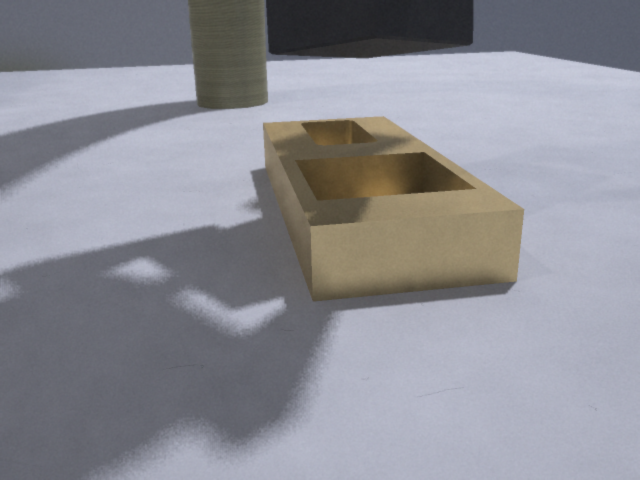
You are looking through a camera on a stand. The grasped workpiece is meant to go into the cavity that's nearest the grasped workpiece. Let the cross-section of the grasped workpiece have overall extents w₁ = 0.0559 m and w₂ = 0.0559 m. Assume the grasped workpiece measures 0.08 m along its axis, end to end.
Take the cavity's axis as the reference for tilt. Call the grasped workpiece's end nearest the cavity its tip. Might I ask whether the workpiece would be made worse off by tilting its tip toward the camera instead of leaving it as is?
Yes
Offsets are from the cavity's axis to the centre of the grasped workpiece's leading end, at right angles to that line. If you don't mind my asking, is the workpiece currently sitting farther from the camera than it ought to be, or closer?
farther
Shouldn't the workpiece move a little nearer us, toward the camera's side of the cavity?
Yes
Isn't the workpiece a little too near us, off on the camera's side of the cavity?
No
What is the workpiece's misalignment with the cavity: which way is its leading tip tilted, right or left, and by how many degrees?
Right, 2.0 degrees
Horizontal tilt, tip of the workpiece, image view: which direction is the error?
Right
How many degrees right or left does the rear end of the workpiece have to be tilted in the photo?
2.0° right.
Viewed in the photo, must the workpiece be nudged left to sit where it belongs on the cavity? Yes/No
No
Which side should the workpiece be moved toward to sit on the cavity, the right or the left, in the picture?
right
